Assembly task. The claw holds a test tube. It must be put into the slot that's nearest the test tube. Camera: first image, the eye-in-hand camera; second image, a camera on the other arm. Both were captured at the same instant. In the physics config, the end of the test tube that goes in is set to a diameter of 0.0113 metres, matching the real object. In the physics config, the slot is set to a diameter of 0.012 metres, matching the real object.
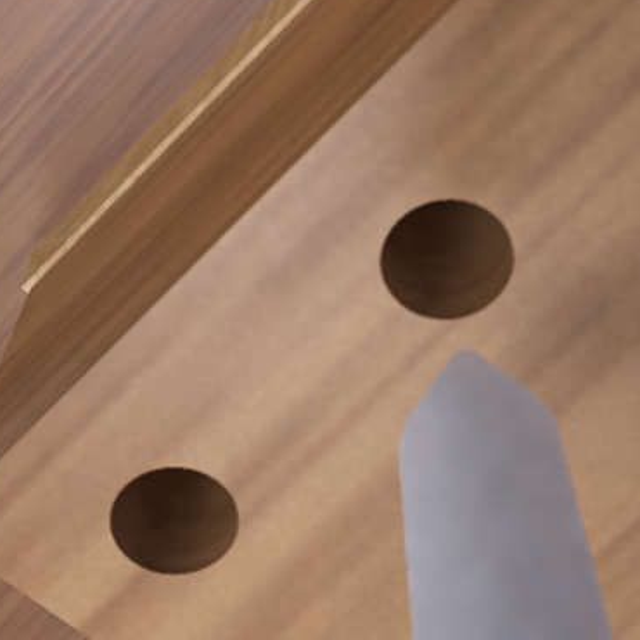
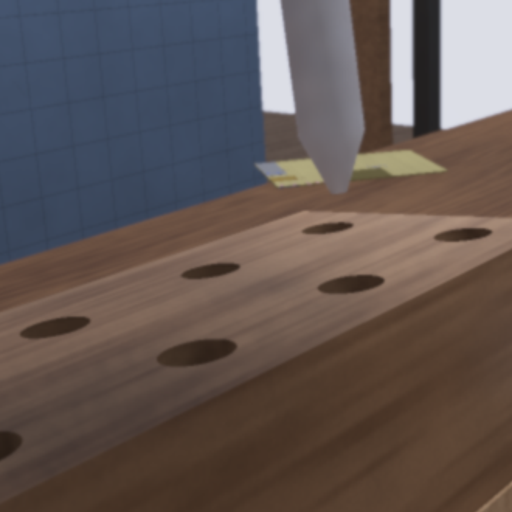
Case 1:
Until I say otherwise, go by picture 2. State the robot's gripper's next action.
It's lined up and straight, so slide it straight in.
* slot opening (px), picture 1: (447, 260)
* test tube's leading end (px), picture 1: (465, 365)
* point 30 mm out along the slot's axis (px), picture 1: (483, 478)
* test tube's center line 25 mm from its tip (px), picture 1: (505, 603)
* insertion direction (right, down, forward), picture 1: [-0.06, -0.29, 0.96]
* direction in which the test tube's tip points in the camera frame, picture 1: [-0.06, -0.29, 0.95]
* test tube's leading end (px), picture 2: (338, 192)
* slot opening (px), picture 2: (351, 284)
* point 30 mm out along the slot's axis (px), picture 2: (329, 114)
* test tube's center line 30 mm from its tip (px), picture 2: (316, 15)
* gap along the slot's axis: 17 mm
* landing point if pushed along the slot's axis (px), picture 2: (350, 284)
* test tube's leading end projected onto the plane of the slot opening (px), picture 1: (448, 260)
